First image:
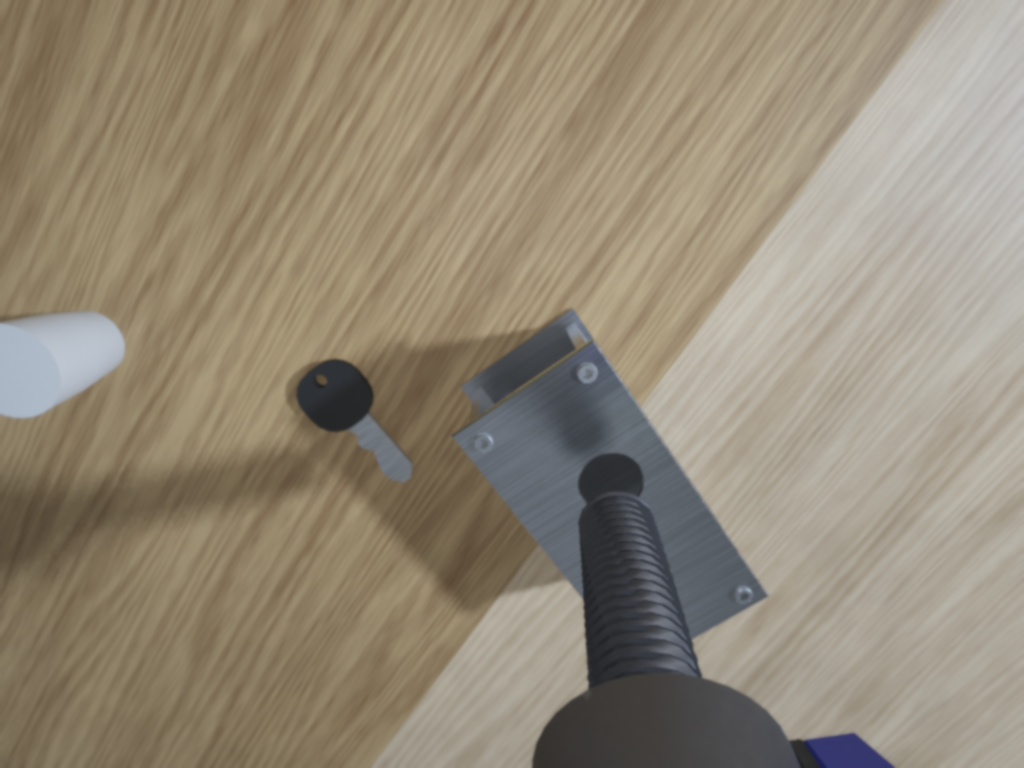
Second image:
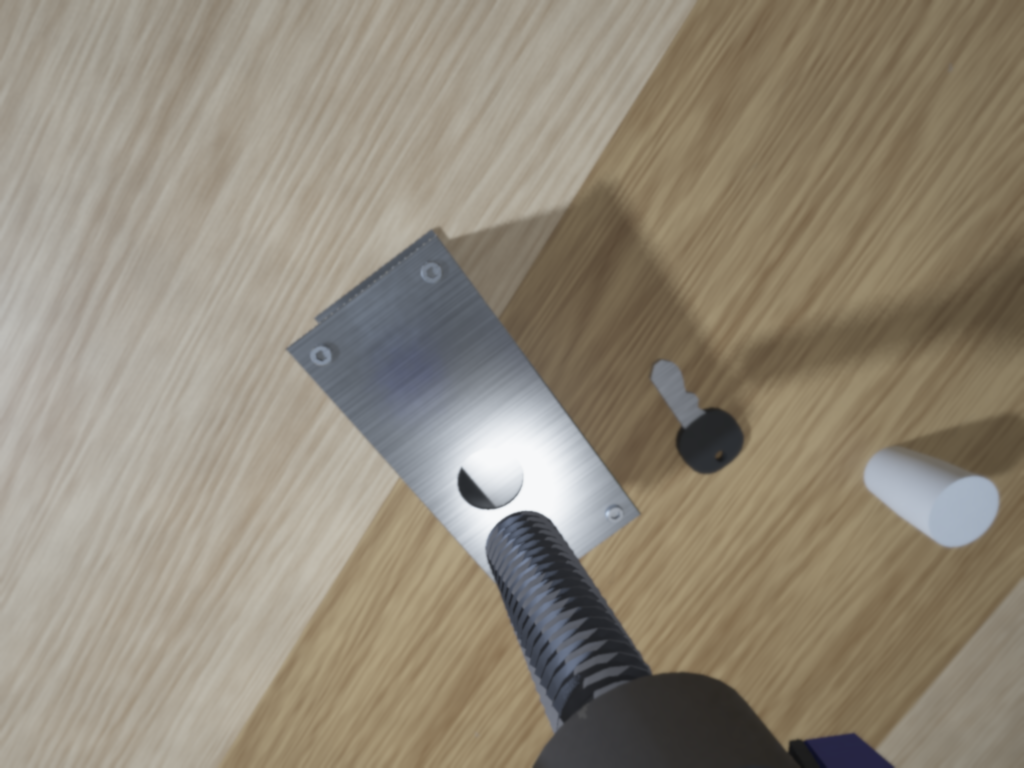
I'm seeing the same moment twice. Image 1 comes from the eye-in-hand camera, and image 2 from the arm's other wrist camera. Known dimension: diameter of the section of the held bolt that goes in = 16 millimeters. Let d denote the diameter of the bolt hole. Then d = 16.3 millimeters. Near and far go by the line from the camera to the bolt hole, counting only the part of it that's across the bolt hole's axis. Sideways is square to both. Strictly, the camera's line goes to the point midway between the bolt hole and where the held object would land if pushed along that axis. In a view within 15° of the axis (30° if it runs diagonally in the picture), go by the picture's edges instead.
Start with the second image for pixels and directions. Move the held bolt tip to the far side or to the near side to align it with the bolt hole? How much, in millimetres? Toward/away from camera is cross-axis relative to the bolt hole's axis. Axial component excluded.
3.8 mm to the near side
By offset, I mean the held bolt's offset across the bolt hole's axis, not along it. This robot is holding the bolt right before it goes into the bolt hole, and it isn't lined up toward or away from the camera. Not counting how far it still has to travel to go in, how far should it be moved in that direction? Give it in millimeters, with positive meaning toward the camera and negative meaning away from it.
+3.8 mm
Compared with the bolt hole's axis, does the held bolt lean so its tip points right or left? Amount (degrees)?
6° left
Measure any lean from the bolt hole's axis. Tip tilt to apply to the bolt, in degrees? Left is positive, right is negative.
-6°
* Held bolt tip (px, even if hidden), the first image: [616, 523]
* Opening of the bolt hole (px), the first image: [611, 483]
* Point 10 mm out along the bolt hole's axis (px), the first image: [619, 503]
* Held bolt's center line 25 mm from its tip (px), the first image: [630, 605]
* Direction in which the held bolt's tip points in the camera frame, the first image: [0.07, -0.31, 0.95]
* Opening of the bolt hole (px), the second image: [490, 480]
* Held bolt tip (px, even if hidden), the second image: [521, 543]
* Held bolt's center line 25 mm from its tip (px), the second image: [561, 620]
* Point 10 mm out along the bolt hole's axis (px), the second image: [496, 499]
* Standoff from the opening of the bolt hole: 23.8 mm
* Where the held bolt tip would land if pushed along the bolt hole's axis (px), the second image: [504, 490]
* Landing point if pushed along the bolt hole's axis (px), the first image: [598, 472]
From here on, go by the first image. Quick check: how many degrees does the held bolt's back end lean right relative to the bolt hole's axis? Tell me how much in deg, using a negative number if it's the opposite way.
-5
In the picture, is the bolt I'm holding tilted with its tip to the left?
No
